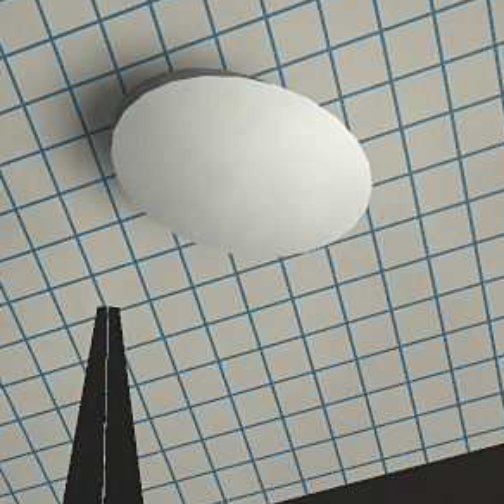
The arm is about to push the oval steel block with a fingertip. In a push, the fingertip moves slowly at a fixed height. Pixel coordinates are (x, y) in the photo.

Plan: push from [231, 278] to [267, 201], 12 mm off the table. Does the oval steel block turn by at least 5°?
Yes.
